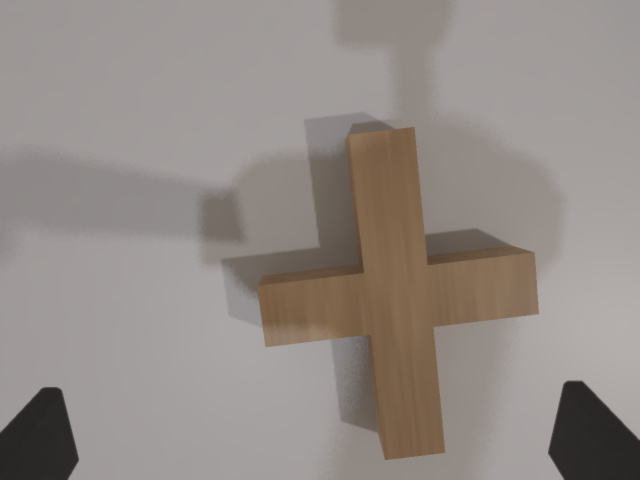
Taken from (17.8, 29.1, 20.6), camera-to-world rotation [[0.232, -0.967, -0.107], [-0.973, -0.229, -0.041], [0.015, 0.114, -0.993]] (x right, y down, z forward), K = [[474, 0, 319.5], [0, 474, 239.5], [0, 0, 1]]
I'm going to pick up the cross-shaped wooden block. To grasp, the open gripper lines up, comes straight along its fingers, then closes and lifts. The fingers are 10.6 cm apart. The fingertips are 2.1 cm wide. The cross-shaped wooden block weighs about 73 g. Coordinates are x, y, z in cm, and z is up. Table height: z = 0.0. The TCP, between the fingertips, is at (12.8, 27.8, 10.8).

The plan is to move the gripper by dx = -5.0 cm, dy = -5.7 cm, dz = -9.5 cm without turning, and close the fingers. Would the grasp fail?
No.
